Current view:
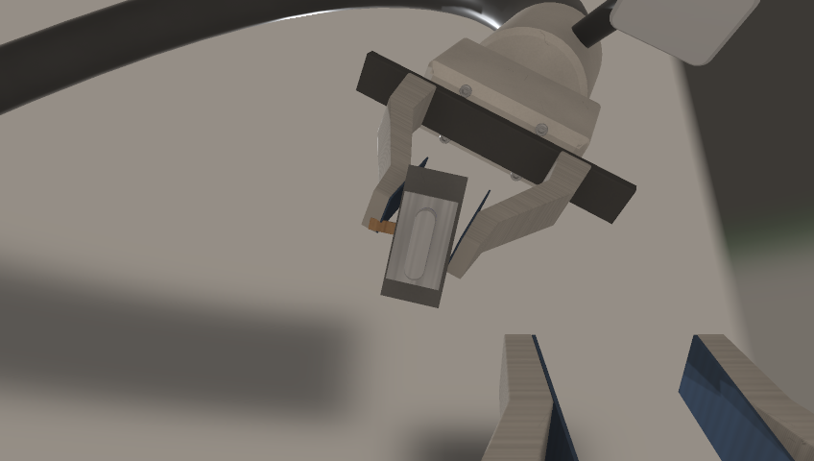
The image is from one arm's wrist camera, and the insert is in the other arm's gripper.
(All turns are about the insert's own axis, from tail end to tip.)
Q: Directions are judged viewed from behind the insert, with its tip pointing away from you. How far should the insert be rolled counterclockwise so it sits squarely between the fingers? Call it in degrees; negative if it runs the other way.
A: 16
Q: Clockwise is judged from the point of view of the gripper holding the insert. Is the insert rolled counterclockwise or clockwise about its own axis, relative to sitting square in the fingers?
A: clockwise
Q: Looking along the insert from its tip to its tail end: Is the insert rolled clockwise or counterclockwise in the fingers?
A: counterclockwise
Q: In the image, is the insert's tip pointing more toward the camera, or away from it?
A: toward
